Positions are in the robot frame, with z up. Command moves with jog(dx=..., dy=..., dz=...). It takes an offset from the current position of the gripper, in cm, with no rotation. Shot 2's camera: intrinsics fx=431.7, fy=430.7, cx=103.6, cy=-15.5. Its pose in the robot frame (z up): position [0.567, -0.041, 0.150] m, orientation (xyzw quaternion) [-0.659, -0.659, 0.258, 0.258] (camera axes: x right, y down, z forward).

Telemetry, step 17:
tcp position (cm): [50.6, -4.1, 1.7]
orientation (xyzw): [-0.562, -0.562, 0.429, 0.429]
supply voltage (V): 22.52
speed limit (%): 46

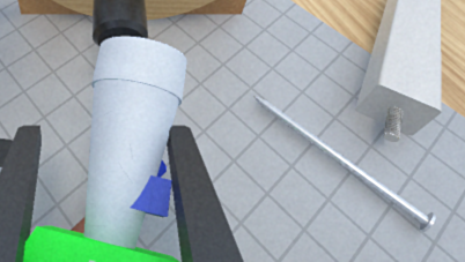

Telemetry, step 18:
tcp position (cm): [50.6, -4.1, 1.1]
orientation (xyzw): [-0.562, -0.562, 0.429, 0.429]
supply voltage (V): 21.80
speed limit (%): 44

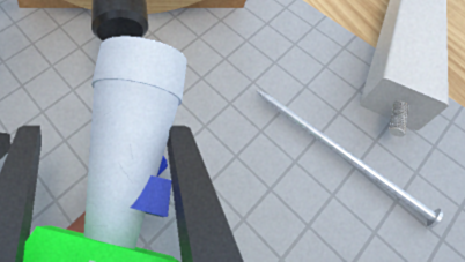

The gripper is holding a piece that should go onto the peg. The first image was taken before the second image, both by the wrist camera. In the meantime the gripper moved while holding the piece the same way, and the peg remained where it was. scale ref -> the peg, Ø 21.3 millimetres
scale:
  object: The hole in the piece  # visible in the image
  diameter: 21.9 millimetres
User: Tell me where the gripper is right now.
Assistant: [50.6, -4.1, 1.1]

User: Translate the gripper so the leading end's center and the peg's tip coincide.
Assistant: jog(dx=-0.8, dy=-0.8, dz=0.3)

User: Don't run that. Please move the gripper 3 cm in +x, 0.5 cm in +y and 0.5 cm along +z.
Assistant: jog(dx=3.0, dy=0.5, dz=0.5)

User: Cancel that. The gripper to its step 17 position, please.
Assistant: jog(dx=0.0, dy=0.0, dz=0.6)
